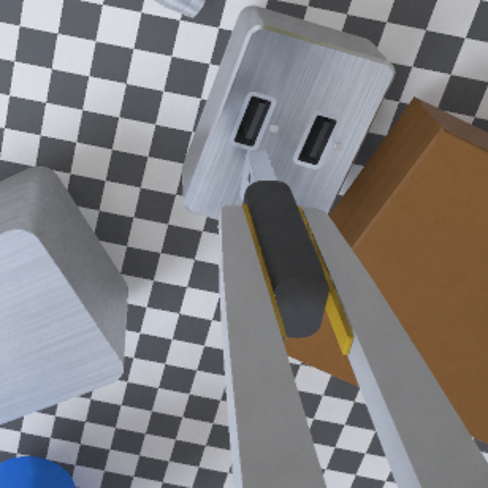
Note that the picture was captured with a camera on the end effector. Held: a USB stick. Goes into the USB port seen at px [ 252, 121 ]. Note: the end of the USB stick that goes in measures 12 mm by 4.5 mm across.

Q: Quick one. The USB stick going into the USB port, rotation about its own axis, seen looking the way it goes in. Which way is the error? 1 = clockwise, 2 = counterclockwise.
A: 2
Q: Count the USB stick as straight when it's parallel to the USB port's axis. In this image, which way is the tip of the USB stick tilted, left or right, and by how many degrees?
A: Left, 2.2 degrees
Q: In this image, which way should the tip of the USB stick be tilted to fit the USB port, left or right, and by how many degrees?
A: Right, 2.2 degrees
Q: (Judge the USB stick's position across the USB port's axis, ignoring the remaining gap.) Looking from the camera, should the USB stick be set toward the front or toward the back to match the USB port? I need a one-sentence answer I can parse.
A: It should be set toward the front.
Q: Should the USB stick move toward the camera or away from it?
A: toward
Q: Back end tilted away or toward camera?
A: away
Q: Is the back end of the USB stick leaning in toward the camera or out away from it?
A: away
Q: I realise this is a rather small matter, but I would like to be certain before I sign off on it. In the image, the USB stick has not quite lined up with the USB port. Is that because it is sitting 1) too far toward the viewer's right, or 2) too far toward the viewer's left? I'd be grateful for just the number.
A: 2
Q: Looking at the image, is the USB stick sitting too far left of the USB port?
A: Yes
